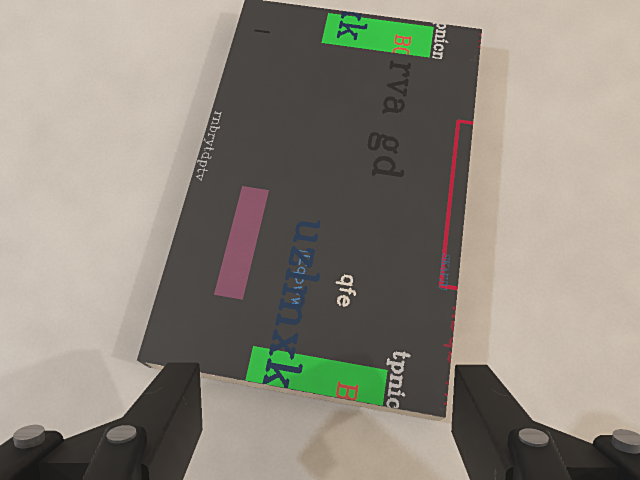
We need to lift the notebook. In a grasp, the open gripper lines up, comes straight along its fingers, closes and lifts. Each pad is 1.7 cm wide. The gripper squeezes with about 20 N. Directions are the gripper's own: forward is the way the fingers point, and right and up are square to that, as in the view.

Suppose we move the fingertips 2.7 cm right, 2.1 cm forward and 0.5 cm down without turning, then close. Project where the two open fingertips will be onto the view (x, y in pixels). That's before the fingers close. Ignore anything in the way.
(324, 376) and (540, 377)

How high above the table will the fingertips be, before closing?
1.1 cm

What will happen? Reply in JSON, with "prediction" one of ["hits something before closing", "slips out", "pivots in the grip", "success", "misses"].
{"prediction": "hits something before closing"}
